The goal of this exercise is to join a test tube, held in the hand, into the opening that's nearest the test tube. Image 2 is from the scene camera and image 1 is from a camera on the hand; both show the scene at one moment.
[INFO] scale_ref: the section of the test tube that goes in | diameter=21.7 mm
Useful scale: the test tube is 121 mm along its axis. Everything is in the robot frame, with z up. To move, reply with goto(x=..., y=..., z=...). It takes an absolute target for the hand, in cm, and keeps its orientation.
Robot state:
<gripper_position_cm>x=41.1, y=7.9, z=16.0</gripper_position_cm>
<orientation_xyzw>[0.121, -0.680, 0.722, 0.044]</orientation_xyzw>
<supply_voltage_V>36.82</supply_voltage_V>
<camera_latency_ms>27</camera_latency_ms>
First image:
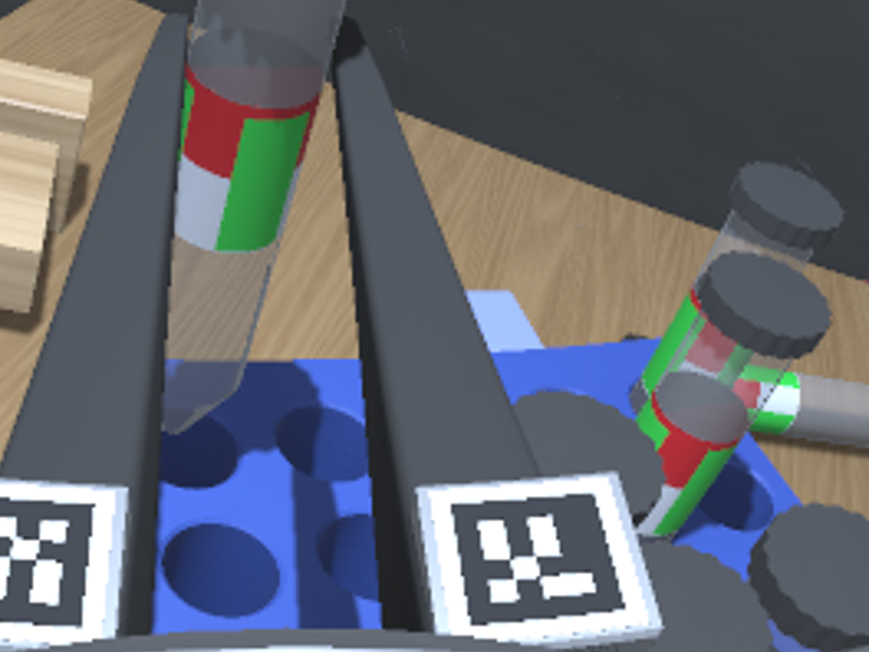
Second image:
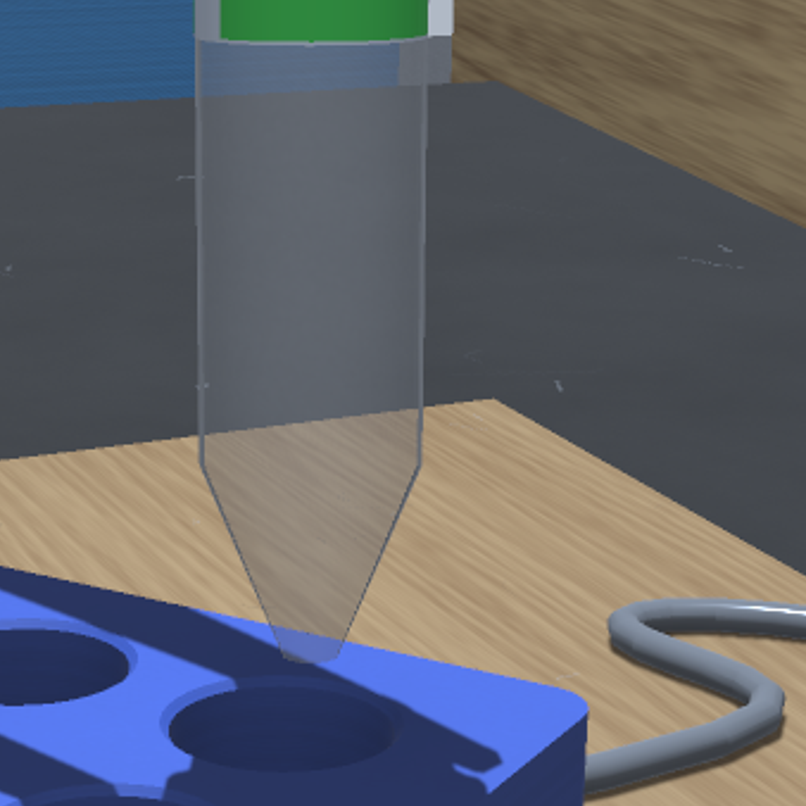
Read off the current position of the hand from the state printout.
x=41.1, y=7.9, z=16.0
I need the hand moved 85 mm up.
goto(x=41.1, y=7.9, z=24.5)
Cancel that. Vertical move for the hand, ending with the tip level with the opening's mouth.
goto(x=41.1, y=7.9, z=15.4)
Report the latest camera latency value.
27 ms
